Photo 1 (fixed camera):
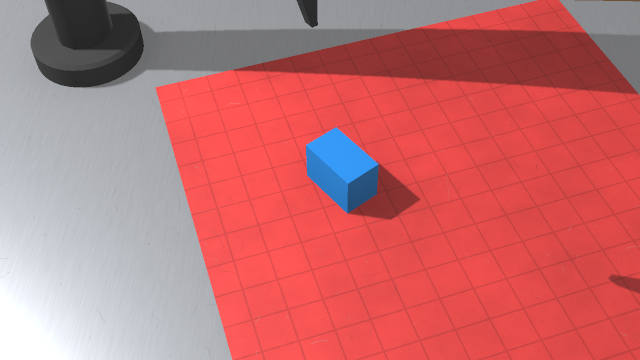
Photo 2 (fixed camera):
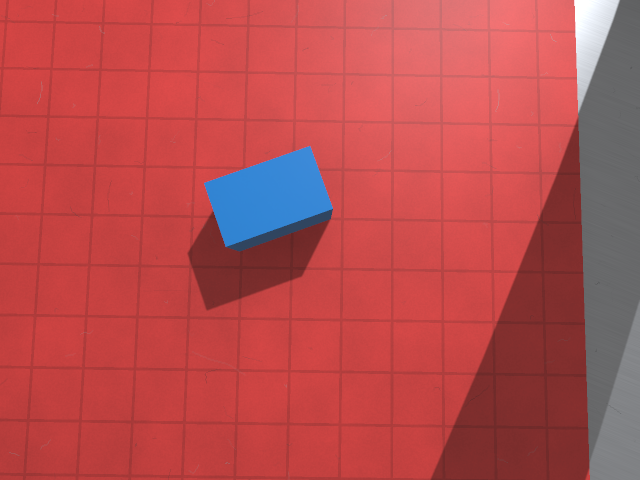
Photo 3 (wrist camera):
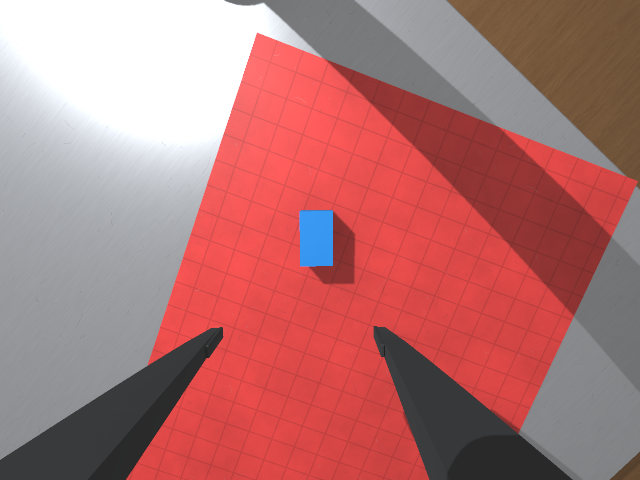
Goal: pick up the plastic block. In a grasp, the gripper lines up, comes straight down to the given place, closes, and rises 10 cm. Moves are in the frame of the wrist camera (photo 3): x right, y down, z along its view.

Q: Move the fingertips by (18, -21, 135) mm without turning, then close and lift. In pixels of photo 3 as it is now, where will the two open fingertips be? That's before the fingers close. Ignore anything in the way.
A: (292, 261) and (370, 260)

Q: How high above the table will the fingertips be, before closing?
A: 43 mm

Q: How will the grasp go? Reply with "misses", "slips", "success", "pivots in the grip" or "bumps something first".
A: misses
